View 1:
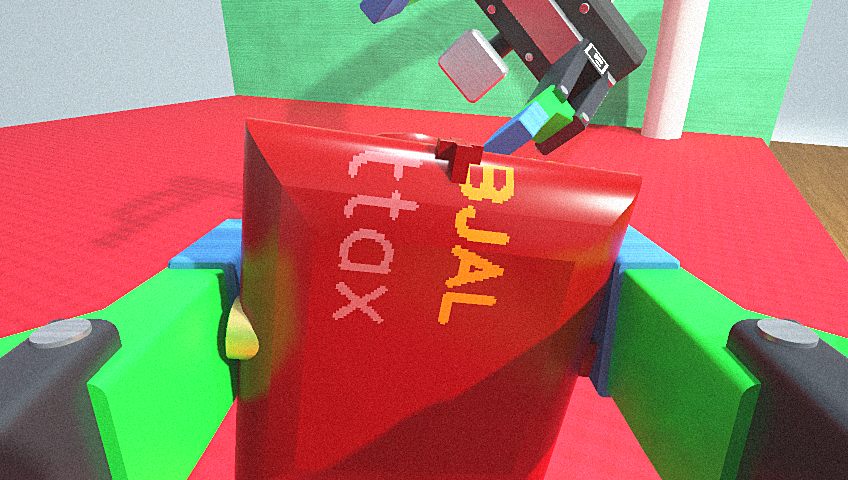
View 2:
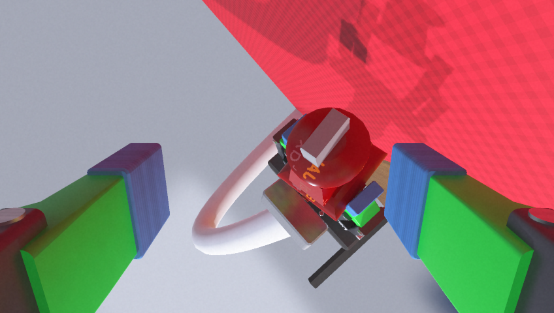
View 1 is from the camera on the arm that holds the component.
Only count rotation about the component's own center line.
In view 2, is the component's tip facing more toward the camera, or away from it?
toward

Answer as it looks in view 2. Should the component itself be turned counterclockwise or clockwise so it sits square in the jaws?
clockwise
